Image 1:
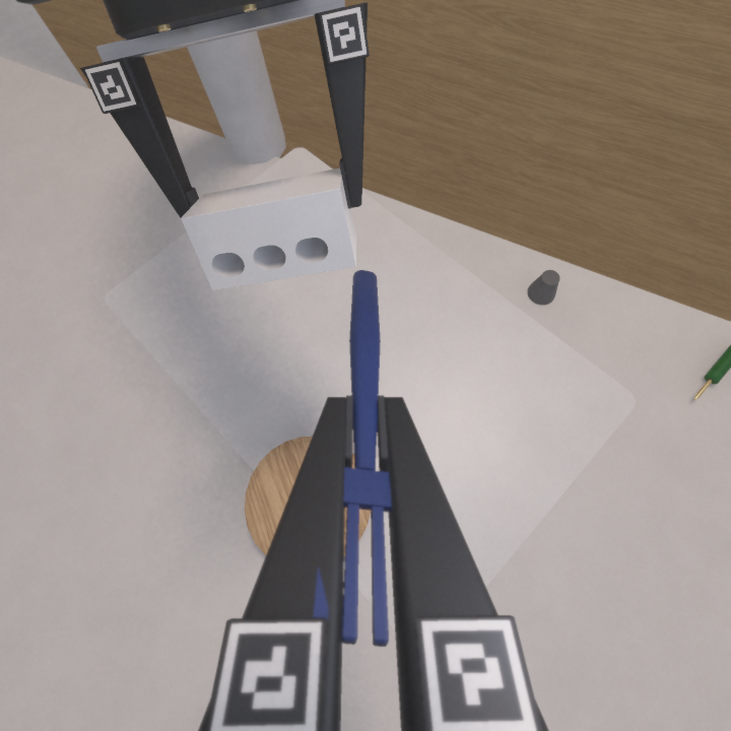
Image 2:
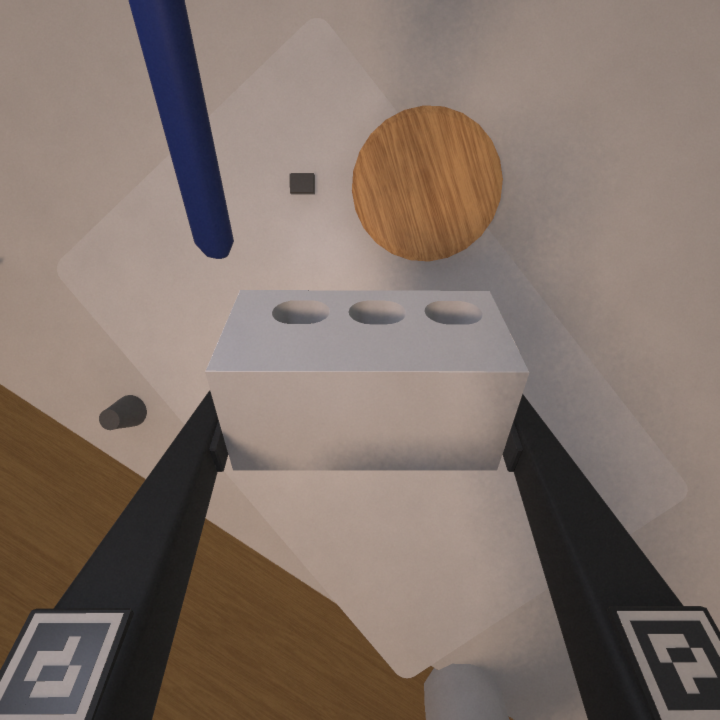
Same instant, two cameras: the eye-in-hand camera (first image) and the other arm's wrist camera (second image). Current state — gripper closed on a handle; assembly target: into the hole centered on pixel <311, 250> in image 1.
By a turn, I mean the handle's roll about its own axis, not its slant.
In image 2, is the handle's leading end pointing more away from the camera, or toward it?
Away
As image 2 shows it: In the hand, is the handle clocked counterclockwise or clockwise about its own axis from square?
Clockwise
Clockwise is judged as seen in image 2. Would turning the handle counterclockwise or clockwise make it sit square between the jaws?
Counterclockwise
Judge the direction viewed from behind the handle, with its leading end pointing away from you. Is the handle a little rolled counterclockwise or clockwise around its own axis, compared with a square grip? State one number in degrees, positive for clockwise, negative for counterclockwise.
9
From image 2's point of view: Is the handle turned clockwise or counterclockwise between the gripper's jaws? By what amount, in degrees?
Clockwise, 9°
